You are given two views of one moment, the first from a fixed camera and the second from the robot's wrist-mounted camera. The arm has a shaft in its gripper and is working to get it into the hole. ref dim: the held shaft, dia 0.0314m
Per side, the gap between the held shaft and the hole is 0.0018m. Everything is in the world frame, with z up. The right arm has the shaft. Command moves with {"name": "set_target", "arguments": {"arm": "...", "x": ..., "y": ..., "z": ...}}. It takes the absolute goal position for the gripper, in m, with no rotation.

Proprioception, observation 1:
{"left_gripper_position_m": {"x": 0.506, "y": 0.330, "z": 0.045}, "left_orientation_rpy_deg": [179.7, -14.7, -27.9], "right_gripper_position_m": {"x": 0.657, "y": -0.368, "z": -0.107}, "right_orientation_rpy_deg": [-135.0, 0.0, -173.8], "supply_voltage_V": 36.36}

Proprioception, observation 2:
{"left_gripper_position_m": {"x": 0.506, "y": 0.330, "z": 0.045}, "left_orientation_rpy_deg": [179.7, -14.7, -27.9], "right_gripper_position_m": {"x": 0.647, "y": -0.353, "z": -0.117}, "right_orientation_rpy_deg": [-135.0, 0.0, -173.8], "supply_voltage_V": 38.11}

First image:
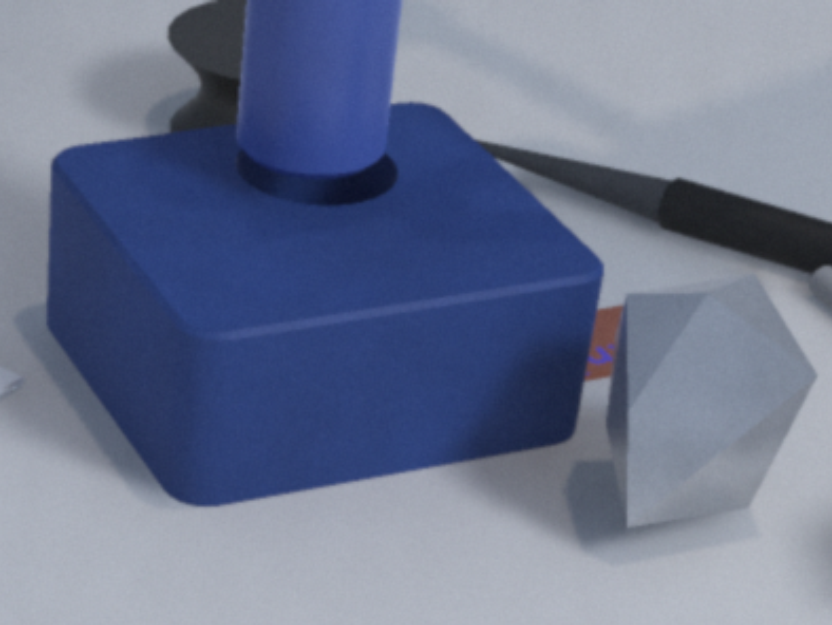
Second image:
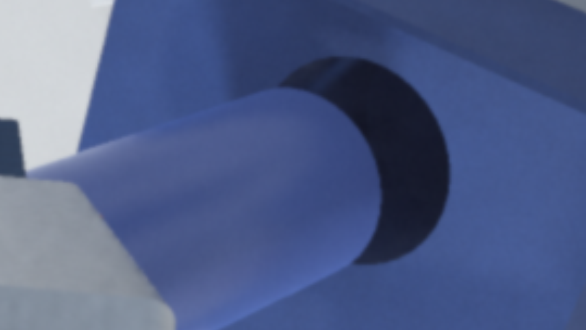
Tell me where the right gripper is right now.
{"x": 0.647, "y": -0.353, "z": -0.117}
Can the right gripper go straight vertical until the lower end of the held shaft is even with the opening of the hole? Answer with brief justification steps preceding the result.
Now at {"x": 0.647, "y": -0.353, "z": -0.117}
Move by {"x": 0.000, "y": 0.000, "z": -0.007}
x: 0.647 + 0.000 = 0.647
y: -0.353 + 0.000 = -0.353
z: -0.117 - 0.007 = -0.124
So: {"name": "set_target", "arguments": {"arm": "right", "x": 0.647, "y": -0.353, "z": -0.124}}
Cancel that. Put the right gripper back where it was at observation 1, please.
{"name": "set_target", "arguments": {"arm": "right", "x": 0.657, "y": -0.368, "z": -0.107}}
